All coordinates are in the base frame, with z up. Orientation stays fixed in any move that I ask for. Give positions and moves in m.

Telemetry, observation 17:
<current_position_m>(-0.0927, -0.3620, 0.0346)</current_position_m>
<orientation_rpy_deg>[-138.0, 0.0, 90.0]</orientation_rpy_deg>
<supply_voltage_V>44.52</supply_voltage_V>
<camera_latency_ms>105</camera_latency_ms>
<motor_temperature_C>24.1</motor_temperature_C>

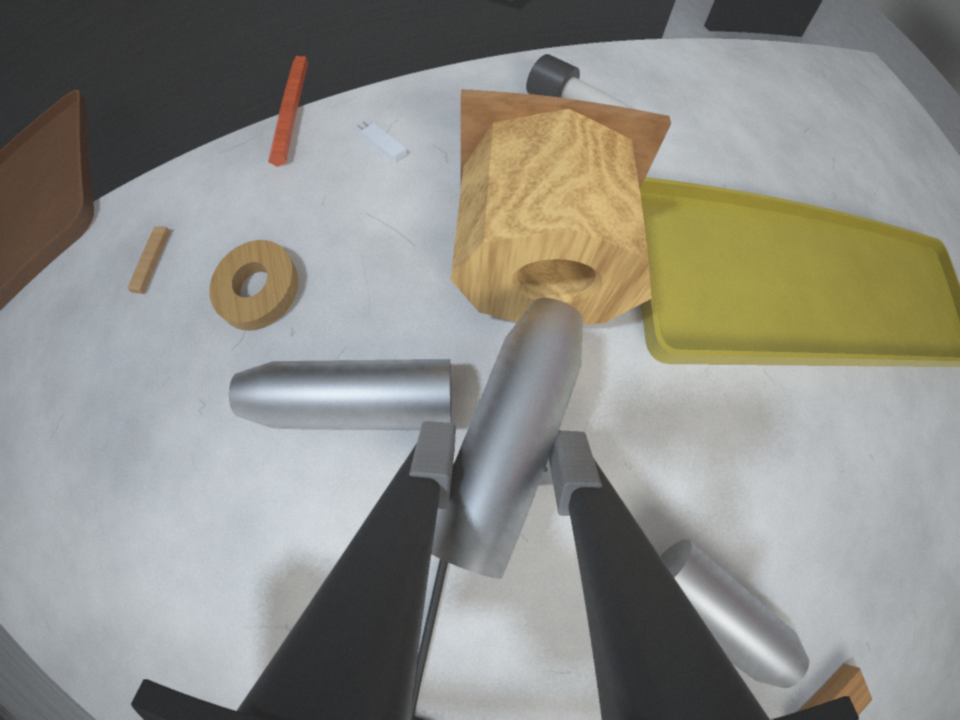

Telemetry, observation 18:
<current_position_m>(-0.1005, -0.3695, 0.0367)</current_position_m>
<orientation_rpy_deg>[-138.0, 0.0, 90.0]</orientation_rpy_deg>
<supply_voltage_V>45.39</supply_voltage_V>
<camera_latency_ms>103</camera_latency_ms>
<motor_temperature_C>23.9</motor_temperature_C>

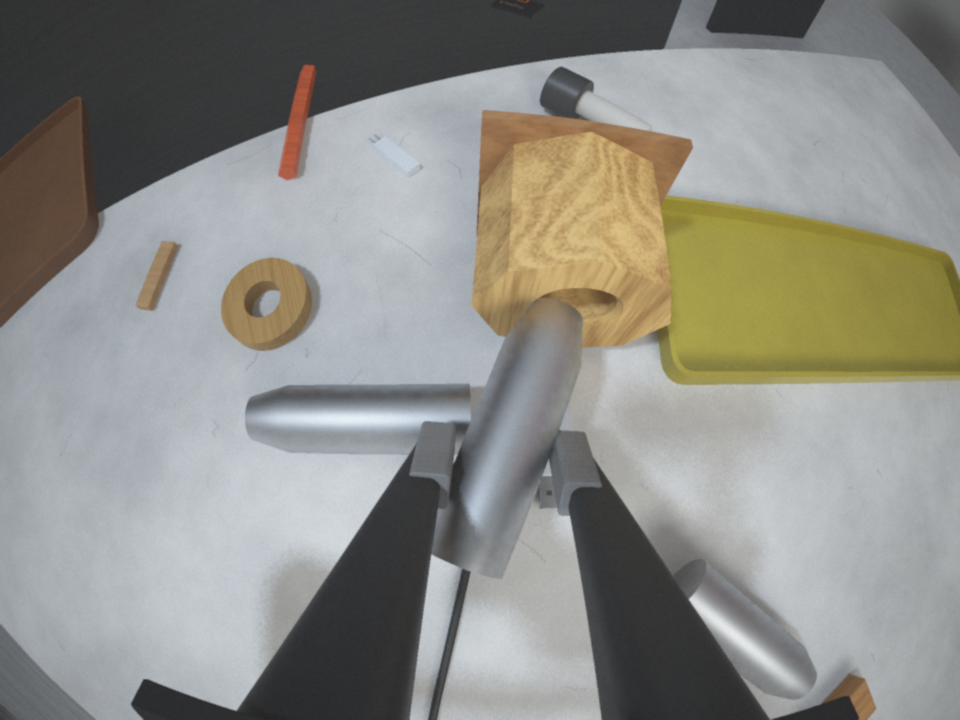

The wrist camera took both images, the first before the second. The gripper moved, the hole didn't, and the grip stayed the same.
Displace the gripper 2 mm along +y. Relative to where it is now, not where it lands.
(0.0000, 0.0020, 0.0000)
